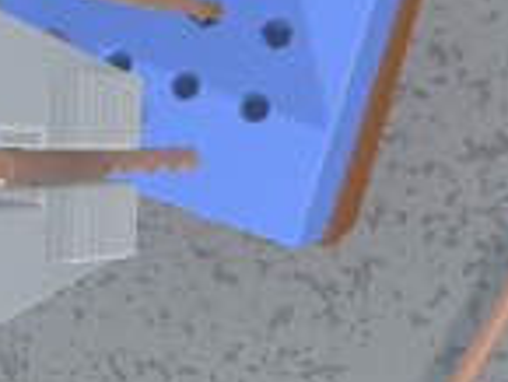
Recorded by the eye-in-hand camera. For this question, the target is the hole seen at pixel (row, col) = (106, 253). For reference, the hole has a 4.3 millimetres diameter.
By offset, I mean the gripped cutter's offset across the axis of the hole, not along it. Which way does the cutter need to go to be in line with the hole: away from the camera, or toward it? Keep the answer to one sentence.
It needs to go toward the camera.
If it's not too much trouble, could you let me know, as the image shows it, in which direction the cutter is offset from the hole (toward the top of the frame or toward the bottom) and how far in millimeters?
Toward the bottom of the frame, 7.7 mm
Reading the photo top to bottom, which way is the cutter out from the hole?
Toward the bottom
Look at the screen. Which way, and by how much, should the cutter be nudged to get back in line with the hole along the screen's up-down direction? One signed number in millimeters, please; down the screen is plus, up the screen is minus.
-7.7 mm
